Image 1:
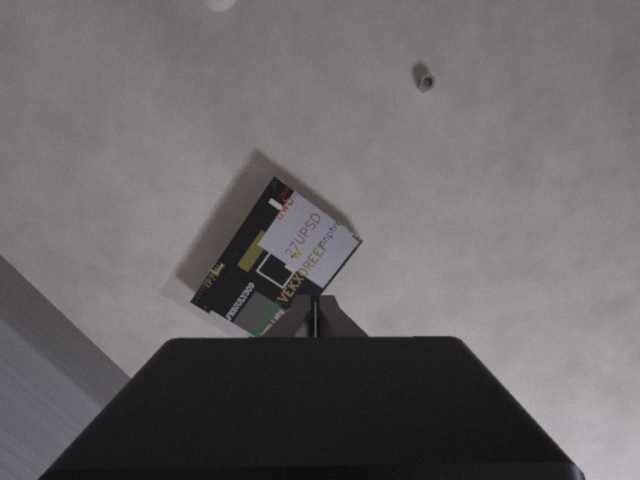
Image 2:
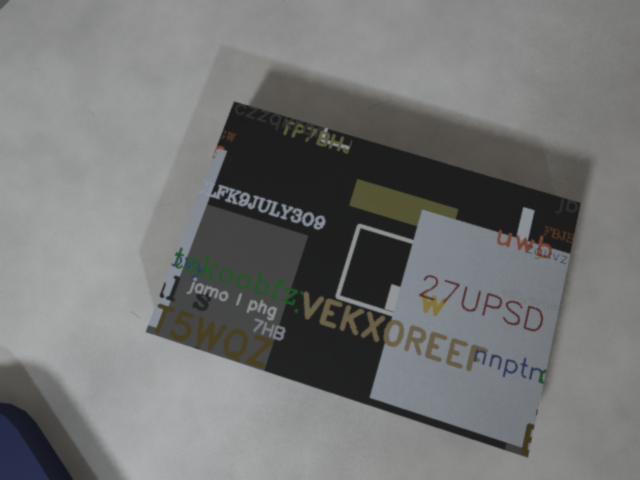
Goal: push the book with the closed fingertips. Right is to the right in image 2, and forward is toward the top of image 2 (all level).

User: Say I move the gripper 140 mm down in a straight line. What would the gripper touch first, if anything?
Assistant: Nothing
